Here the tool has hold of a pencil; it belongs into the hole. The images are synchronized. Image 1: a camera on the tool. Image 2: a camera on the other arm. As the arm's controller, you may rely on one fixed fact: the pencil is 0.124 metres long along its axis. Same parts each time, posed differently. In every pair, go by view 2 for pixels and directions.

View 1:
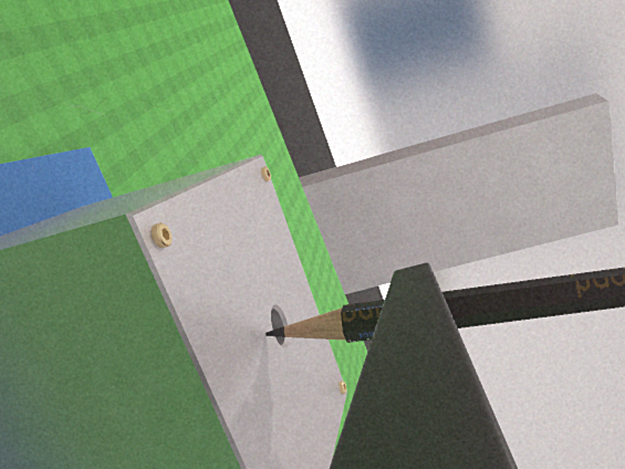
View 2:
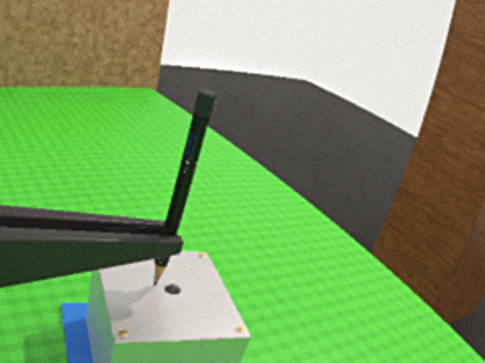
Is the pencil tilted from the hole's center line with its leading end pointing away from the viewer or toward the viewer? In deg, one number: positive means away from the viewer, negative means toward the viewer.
6
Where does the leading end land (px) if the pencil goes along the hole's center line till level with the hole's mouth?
[154, 285]

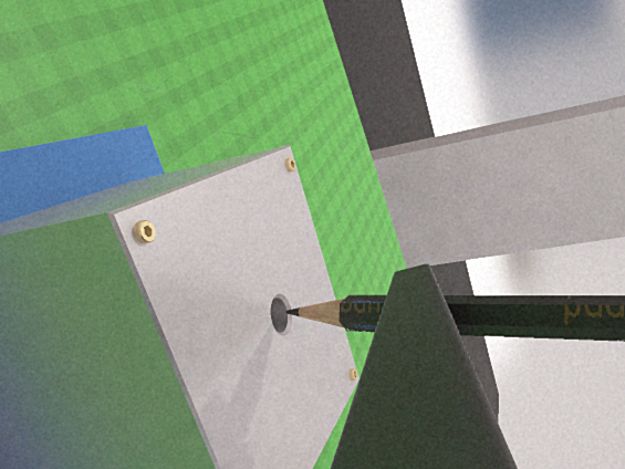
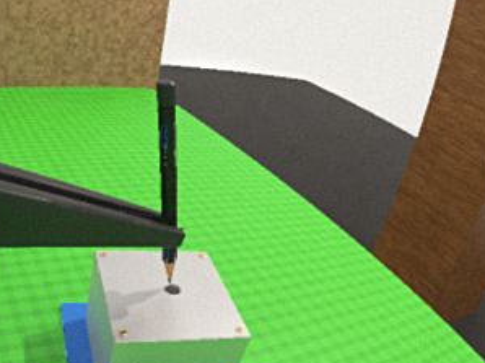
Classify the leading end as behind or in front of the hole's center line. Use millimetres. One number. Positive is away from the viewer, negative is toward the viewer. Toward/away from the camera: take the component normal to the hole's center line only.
0.5
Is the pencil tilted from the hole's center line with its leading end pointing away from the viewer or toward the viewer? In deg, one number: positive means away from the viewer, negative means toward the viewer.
7
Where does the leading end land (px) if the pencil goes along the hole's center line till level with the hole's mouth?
[168, 287]

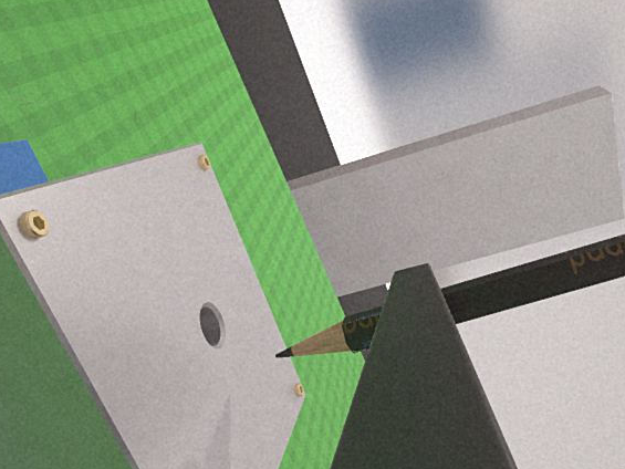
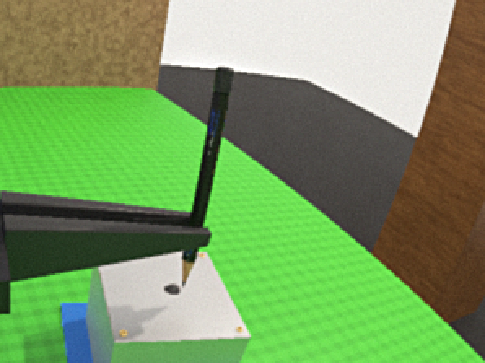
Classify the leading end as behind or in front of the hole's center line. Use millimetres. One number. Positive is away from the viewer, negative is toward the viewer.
-10.8
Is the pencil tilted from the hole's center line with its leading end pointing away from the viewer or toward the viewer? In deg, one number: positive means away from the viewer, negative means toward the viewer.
-1
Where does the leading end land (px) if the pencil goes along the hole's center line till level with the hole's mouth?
[178, 301]

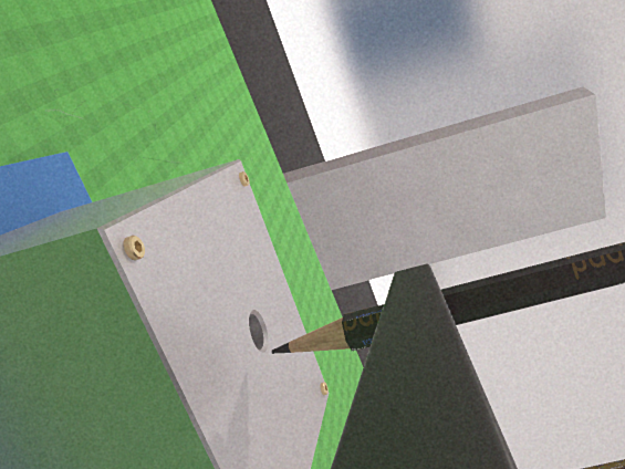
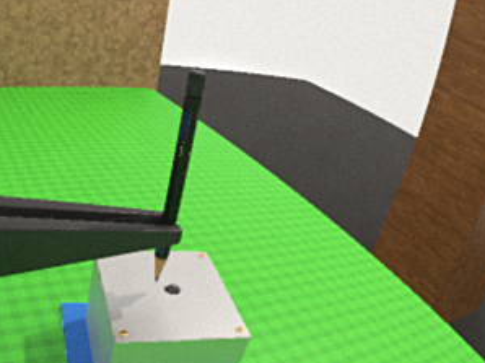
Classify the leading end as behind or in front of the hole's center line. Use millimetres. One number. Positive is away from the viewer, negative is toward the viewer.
-5.8
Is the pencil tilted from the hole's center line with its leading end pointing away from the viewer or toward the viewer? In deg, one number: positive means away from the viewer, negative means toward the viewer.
0
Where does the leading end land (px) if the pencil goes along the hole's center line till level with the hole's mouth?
[154, 290]

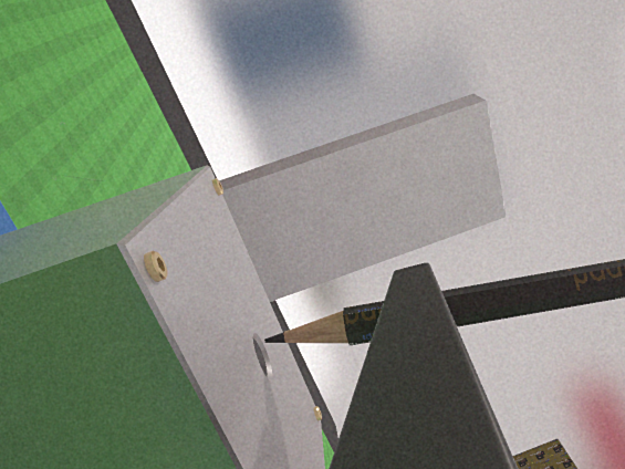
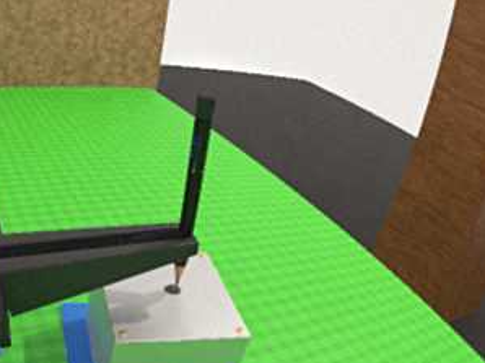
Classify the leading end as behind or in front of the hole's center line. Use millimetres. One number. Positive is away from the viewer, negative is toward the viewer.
3.2
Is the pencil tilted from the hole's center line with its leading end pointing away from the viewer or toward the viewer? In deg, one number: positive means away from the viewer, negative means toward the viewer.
10
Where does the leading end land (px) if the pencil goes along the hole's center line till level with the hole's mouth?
[175, 286]

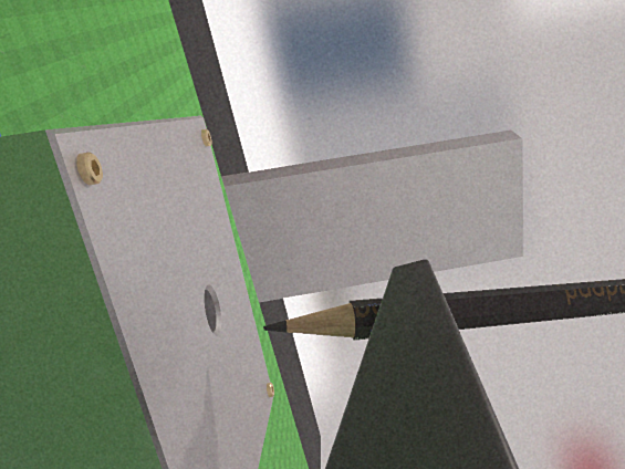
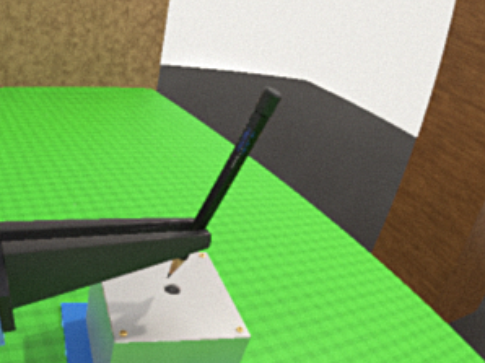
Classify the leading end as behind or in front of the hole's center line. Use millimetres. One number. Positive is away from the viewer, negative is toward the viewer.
-5.9
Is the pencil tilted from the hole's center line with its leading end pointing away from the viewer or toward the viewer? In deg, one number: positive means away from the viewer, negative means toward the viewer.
5
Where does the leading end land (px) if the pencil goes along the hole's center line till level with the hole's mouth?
[164, 292]
